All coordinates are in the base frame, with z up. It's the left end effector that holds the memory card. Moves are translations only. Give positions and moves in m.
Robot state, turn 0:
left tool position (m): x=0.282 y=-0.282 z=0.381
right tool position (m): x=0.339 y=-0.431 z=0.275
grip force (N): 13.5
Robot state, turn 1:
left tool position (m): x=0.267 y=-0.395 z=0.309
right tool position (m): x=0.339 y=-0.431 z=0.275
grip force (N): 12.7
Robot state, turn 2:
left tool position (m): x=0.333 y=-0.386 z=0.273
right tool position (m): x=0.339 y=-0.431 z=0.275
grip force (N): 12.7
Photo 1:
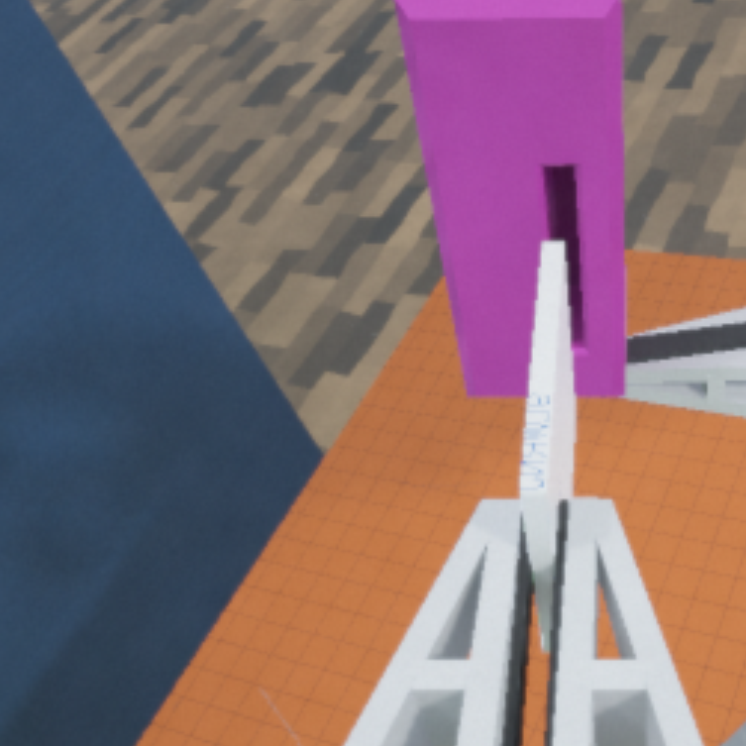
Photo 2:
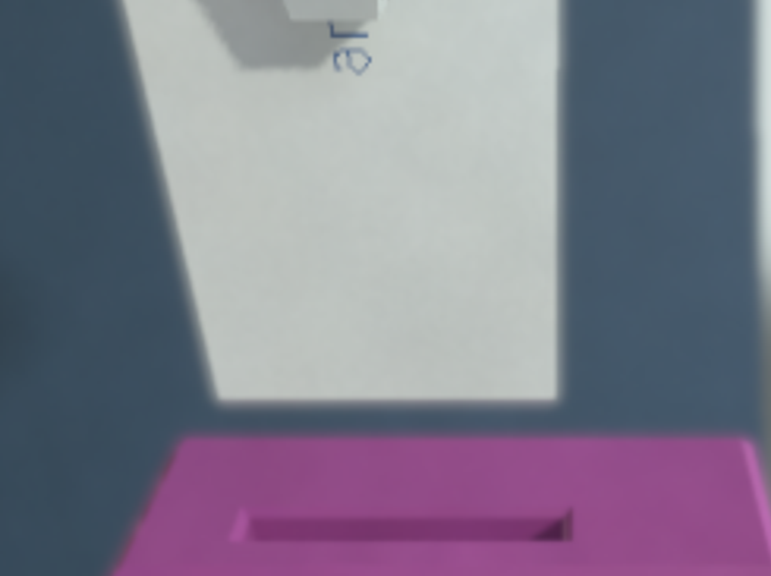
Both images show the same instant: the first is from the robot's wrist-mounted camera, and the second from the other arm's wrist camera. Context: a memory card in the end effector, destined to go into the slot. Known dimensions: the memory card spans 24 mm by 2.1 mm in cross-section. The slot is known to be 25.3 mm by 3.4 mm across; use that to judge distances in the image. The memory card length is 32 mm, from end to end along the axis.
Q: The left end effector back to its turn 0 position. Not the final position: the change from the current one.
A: x=-0.051 y=0.104 z=0.108
